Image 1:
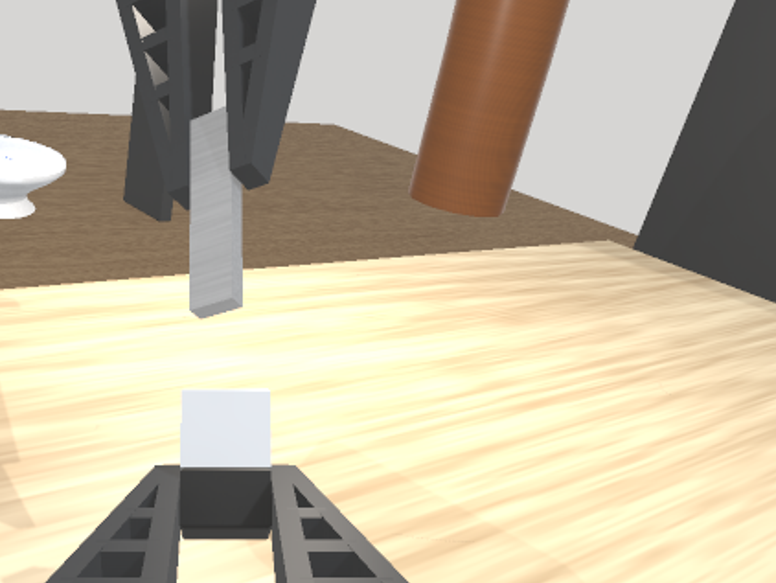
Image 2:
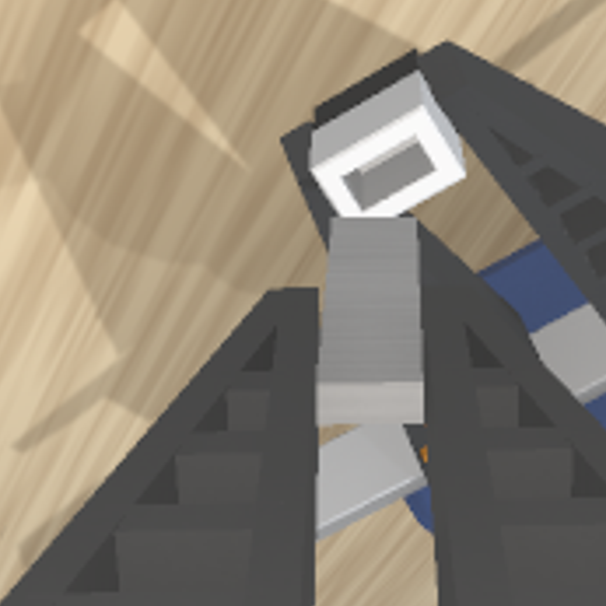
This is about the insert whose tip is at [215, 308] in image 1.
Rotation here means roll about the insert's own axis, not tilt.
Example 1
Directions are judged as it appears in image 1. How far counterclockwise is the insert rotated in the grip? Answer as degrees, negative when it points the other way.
0.0
